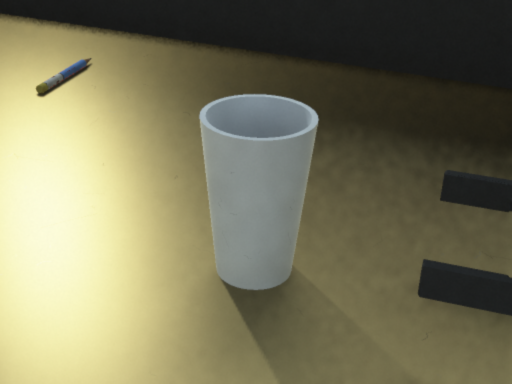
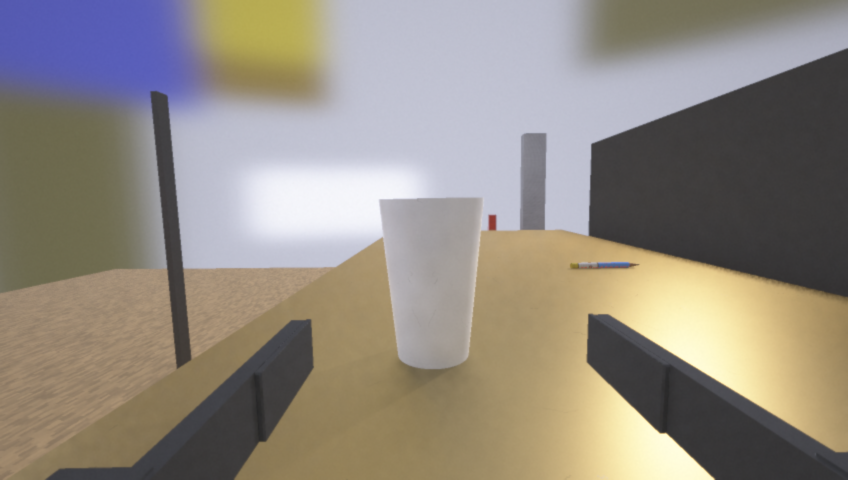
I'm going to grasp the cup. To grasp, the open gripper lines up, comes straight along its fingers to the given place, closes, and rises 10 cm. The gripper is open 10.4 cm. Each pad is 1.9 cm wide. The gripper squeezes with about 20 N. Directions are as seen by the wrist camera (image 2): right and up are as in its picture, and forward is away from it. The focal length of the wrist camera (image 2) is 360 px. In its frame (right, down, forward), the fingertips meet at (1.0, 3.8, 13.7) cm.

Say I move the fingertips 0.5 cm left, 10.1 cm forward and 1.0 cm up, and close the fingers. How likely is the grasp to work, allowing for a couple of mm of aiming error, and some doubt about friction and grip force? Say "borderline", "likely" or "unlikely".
likely

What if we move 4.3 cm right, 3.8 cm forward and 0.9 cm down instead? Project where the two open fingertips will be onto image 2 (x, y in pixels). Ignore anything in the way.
(426, 338) and (640, 334)

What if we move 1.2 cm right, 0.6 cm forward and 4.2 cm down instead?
(348, 445) and (609, 440)

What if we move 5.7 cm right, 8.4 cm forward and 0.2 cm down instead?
(448, 307) and (617, 303)

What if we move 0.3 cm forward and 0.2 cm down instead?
(315, 346) and (583, 341)

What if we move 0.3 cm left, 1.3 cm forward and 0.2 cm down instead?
(315, 338) and (564, 333)

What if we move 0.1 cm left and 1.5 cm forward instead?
(322, 333) and (569, 328)

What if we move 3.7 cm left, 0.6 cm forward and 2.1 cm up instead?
(223, 284) and (485, 280)
